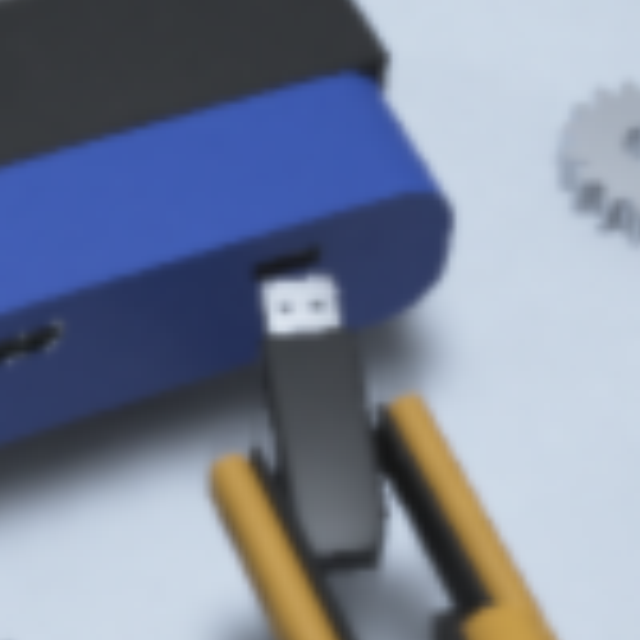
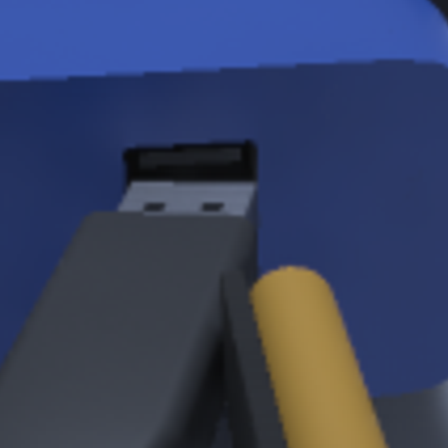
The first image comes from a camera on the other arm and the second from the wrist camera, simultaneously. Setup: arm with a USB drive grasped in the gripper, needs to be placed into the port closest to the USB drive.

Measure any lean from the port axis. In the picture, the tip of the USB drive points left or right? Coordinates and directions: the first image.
right
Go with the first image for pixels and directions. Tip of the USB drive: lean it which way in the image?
Left
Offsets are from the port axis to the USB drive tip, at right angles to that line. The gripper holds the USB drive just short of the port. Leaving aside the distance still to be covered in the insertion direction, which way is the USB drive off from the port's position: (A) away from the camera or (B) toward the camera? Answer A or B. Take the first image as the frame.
A
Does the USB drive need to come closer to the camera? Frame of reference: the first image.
Yes.
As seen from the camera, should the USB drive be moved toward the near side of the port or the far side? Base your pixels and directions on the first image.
near
